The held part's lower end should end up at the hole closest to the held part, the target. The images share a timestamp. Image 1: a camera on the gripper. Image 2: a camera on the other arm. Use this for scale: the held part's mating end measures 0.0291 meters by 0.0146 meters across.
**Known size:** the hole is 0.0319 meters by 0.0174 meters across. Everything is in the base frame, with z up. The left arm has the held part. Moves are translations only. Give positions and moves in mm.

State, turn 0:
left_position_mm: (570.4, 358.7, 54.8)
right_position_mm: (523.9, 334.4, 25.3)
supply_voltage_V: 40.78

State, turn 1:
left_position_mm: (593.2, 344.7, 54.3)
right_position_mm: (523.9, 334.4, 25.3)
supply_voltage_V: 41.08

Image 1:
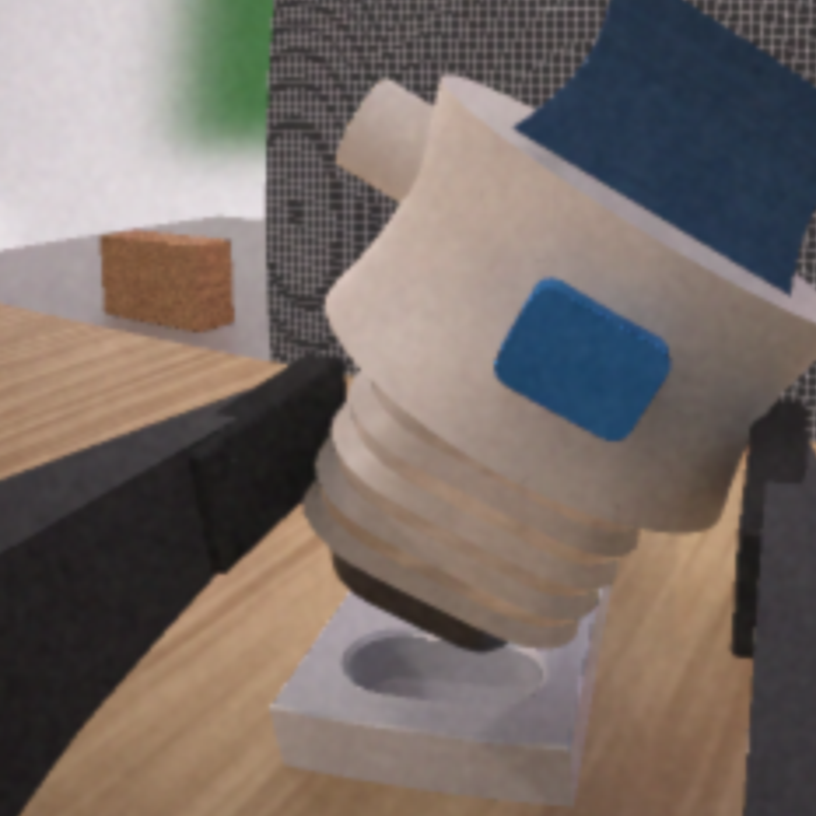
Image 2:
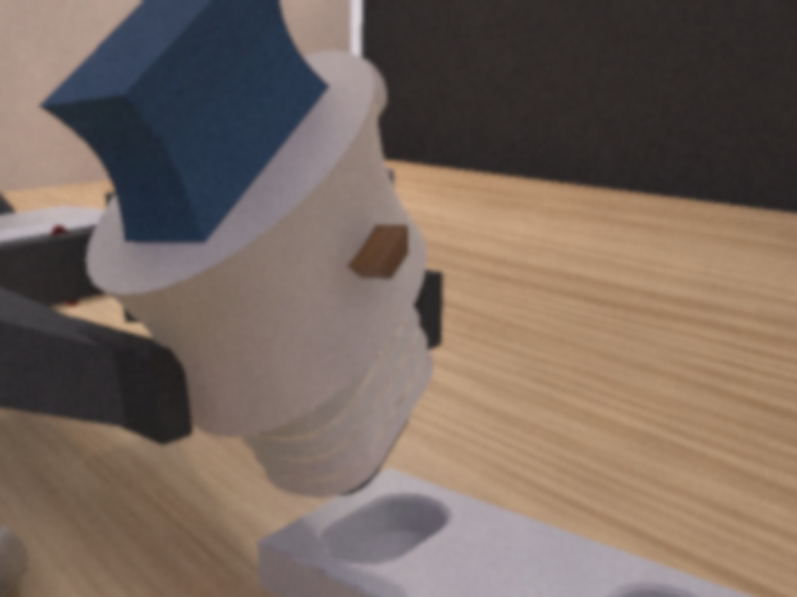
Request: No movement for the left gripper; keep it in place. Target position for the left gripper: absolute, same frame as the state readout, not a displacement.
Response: (593.2, 344.7, 54.3)
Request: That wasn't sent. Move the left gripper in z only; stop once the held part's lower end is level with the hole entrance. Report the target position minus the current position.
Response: (0.0, 0.0, -17.1)
